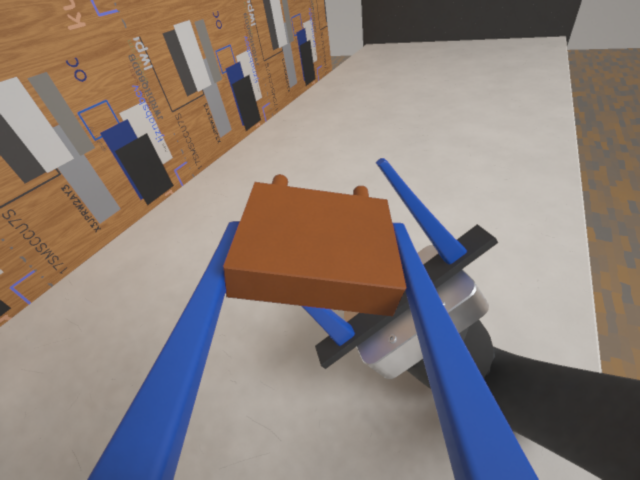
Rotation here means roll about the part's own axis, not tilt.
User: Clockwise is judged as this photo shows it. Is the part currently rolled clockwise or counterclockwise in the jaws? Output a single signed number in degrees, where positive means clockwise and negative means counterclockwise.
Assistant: +7
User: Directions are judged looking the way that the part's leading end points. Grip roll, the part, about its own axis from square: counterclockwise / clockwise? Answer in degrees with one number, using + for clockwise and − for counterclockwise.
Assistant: +7
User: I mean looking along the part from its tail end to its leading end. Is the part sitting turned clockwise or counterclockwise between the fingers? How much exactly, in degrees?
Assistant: clockwise, 7 deg
